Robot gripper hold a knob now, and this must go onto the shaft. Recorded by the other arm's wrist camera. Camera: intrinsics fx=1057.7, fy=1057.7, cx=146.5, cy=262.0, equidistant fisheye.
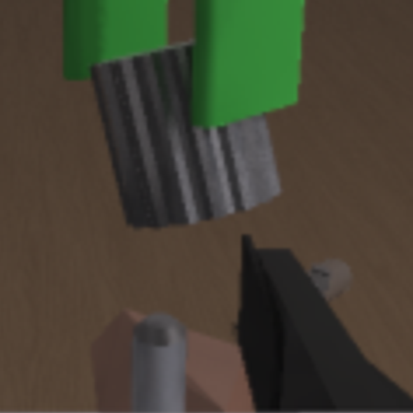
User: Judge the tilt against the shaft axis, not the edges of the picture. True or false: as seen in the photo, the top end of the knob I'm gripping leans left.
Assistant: True
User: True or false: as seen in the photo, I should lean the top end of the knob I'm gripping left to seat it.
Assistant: False
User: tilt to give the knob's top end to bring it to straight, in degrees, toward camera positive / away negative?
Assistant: +14°
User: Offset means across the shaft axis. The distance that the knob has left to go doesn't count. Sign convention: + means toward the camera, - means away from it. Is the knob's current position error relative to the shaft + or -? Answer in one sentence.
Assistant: The error is +.
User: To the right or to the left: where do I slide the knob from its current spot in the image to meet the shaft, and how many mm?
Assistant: To the left, 5 mm
